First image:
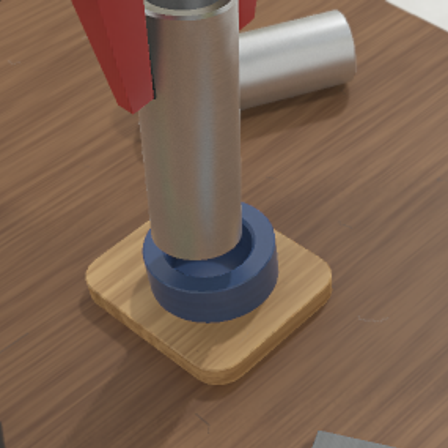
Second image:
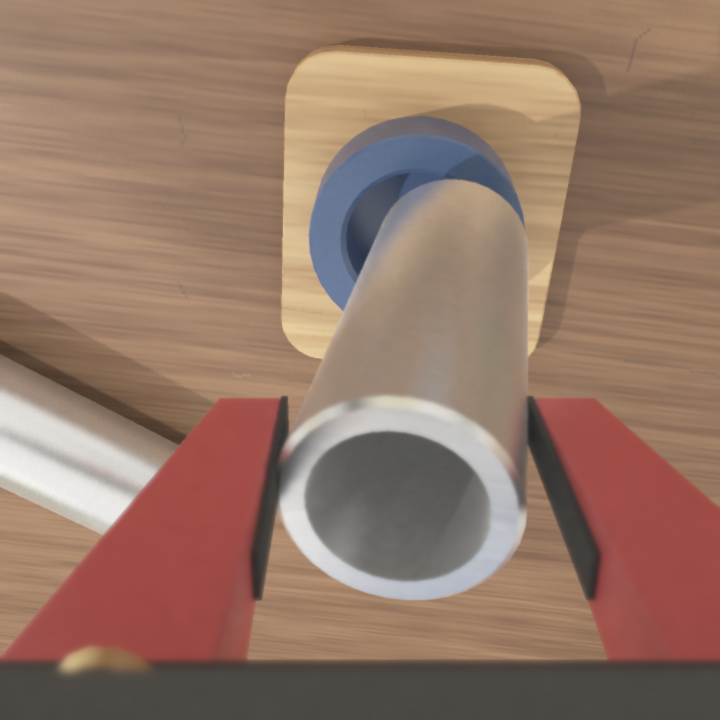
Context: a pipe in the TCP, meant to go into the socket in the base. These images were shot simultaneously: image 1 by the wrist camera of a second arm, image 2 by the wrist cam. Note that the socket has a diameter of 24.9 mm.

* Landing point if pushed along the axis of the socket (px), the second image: x=448, y=229
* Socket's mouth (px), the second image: x=416, y=242
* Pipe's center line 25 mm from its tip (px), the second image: x=437, y=320
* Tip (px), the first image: x=196, y=230
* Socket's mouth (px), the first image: x=208, y=242
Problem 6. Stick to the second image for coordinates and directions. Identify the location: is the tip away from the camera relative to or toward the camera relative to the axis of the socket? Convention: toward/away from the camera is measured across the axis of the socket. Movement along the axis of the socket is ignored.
Toward
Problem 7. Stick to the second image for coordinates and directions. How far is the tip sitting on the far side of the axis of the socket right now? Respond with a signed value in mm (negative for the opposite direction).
-1.8
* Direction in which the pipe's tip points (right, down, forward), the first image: [-0.05, 0.68, 0.74]
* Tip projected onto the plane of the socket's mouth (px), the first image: x=202, y=257
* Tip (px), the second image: x=451, y=253
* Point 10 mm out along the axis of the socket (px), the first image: x=203, y=216
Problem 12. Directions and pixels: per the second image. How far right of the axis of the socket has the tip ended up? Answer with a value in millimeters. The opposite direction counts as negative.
5.8
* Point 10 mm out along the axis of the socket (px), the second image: x=417, y=265
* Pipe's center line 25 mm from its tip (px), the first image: x=192, y=151
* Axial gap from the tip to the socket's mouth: 10.5 mm
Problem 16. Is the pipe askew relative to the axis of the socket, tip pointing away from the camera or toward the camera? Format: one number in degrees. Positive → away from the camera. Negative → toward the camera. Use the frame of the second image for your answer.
1
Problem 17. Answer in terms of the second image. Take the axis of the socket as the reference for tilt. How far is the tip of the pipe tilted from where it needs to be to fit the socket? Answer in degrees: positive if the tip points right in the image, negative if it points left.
+7°
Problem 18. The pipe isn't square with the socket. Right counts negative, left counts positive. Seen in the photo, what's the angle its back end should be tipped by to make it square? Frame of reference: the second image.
-7°
